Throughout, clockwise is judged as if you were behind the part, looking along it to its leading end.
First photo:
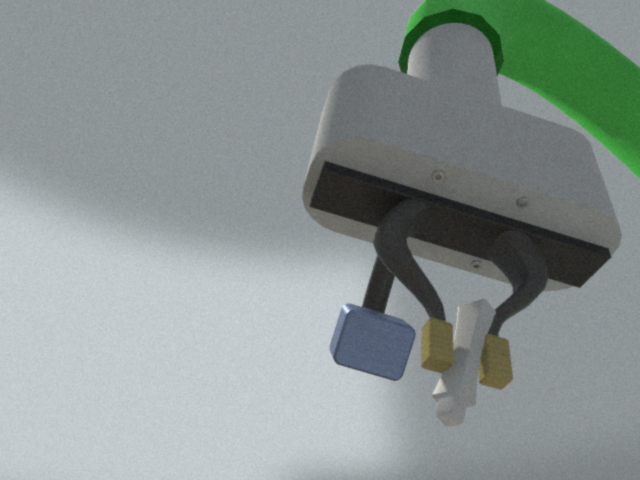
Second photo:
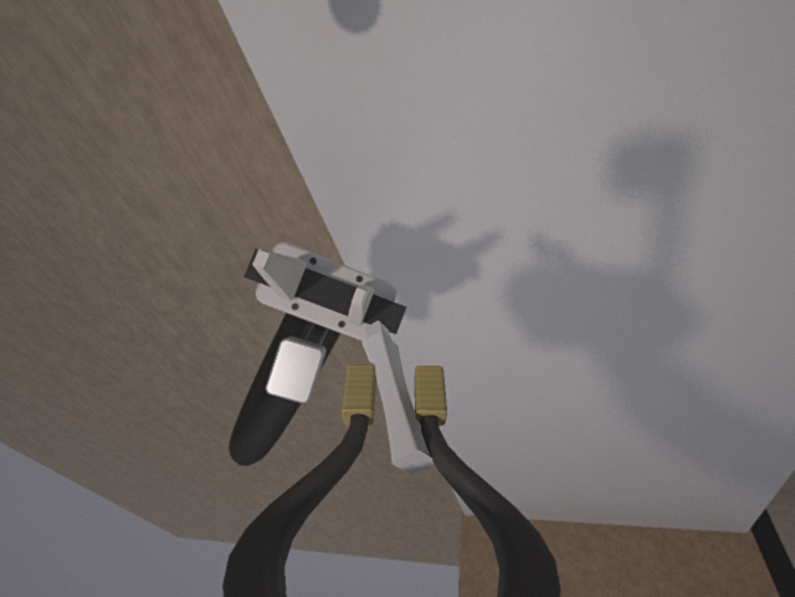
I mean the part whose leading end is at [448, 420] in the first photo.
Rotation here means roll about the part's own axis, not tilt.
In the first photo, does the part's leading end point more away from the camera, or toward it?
toward

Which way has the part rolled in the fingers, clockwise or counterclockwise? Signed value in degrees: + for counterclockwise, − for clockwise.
30
